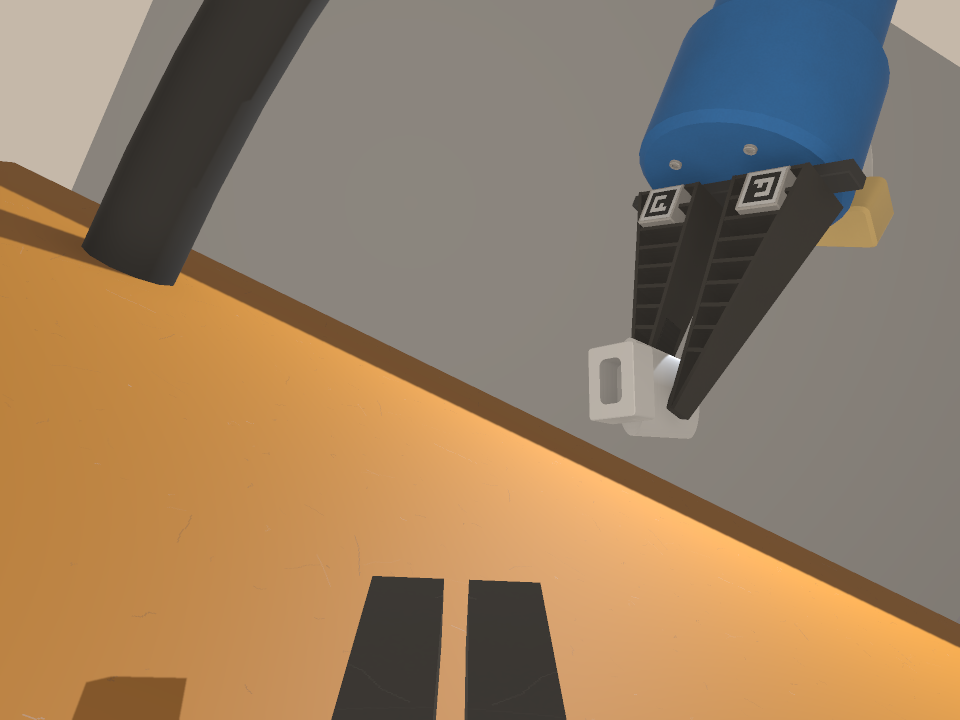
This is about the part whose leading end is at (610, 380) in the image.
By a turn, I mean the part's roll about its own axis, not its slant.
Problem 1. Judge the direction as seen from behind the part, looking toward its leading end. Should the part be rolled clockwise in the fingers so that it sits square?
no

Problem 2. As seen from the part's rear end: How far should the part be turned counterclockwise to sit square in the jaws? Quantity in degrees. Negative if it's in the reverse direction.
11.9

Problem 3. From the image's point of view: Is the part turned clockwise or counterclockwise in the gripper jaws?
counterclockwise

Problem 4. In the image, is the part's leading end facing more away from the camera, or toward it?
toward

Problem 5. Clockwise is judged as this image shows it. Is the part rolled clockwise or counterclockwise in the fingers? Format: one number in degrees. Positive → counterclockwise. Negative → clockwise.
11.9
